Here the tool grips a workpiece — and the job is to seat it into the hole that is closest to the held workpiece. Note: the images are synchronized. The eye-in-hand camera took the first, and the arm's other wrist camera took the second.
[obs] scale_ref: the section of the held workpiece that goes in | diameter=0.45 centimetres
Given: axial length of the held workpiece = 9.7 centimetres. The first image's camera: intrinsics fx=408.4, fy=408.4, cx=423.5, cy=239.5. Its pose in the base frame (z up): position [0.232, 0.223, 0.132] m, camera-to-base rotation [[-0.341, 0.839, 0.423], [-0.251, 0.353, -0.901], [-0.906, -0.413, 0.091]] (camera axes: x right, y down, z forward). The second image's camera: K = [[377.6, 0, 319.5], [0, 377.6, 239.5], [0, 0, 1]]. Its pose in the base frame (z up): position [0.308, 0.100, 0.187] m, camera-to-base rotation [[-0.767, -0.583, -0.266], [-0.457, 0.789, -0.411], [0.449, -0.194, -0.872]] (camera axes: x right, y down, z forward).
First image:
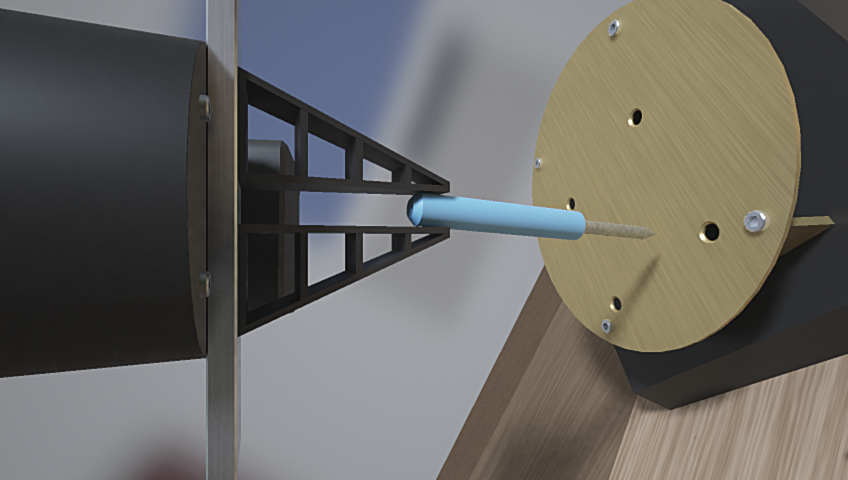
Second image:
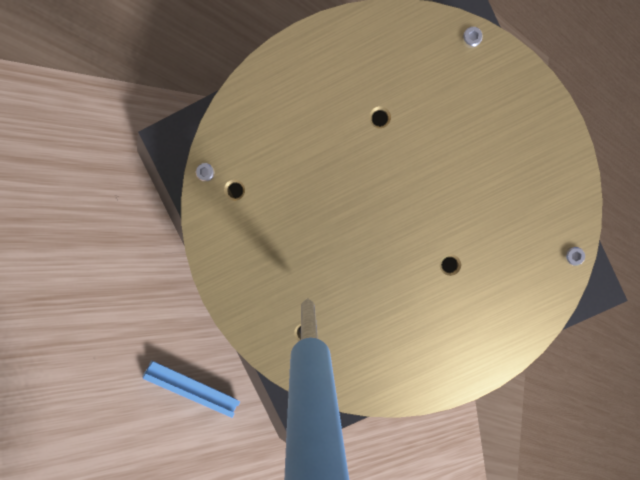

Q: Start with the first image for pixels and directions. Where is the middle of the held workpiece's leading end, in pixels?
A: (655, 234)

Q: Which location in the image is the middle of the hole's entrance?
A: (709, 232)

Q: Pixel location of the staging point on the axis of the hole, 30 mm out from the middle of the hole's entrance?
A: (633, 236)

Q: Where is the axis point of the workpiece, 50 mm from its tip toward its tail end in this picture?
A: (545, 222)

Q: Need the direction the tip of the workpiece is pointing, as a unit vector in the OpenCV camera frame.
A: [0.92, 0.07, 0.38]

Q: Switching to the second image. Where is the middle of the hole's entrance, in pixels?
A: (304, 333)

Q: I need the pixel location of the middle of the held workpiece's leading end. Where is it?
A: (307, 298)

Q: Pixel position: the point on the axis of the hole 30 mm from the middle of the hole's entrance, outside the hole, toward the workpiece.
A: (295, 364)

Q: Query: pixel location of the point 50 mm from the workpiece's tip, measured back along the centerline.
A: (311, 385)

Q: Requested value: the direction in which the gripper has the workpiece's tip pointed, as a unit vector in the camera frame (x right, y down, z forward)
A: [-0.05, -0.21, 0.98]

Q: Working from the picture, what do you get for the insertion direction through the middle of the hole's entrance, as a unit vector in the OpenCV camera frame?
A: [0.04, -0.05, 1.00]

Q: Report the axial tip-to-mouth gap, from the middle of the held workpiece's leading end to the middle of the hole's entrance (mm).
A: 8 mm

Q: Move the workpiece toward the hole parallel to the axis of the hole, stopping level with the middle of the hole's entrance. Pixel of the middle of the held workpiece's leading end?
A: (309, 294)

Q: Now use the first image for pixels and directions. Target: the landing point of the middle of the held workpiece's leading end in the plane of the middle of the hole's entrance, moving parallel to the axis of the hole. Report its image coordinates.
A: (673, 233)

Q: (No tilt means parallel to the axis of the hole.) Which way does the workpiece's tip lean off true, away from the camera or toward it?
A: Away

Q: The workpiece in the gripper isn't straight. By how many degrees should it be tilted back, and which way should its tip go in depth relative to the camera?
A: 9.0°, tip toward the camera

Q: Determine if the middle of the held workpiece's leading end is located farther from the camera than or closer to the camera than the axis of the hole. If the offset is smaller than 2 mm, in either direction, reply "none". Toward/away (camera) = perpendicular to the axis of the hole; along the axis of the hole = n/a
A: Farther

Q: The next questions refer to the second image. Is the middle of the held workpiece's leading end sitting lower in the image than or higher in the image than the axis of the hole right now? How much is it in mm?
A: Higher, 14 mm

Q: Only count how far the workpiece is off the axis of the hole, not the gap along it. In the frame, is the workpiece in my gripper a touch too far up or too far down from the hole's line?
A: up
